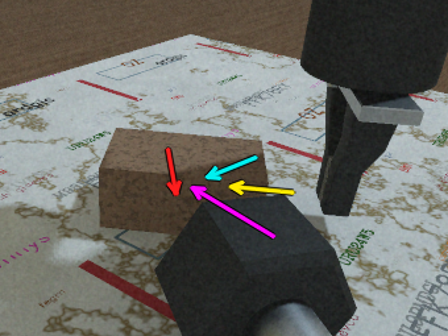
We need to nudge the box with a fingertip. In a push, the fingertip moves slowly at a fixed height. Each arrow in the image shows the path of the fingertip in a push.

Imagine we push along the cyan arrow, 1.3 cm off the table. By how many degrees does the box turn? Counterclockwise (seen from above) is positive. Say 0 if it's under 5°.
-19
